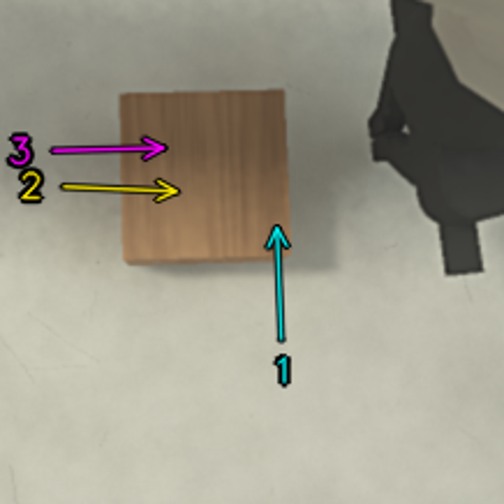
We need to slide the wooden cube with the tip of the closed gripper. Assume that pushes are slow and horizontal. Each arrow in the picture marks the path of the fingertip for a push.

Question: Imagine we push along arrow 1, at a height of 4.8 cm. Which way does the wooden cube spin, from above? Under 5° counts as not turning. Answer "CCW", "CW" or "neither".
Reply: CCW
